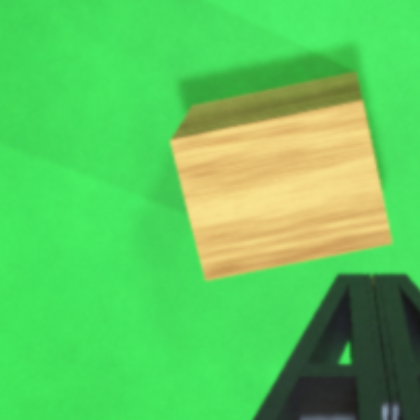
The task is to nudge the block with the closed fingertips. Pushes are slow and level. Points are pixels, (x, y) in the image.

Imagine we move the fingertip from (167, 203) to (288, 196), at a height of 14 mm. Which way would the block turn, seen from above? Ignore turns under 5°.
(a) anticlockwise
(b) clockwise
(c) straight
a
